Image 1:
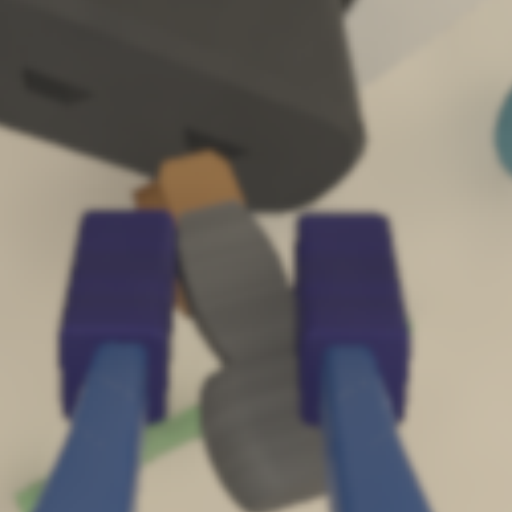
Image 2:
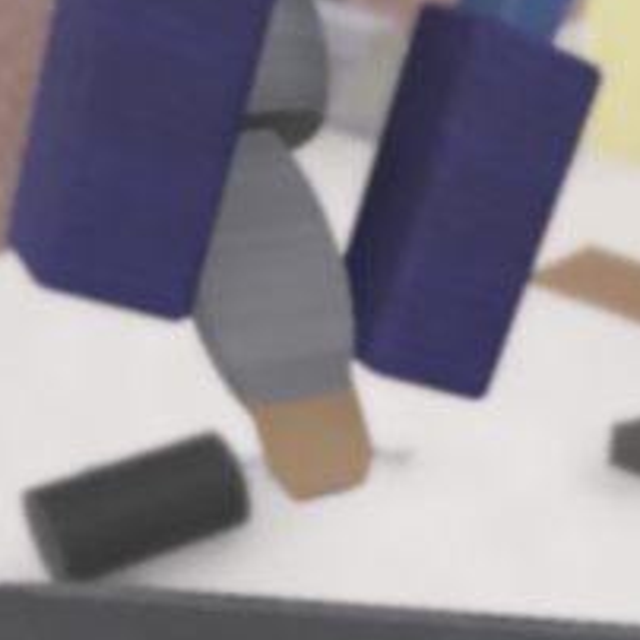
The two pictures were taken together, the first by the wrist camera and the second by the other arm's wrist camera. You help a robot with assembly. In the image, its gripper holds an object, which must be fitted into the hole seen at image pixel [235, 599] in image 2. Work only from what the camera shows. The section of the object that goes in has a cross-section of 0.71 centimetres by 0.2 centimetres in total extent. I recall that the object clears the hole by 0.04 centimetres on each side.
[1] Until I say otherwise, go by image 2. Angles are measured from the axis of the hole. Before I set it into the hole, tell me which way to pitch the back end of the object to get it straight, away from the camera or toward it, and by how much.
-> Toward the camera by 7°

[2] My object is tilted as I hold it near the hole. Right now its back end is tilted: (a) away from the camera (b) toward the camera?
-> a

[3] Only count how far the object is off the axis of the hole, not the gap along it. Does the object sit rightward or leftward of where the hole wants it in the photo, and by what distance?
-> Rightward, 5.3 mm

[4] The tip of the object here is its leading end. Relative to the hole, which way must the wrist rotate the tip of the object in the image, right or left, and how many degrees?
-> Left, 19 degrees

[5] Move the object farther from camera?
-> Yes

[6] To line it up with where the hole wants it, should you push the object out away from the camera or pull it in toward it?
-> Push out
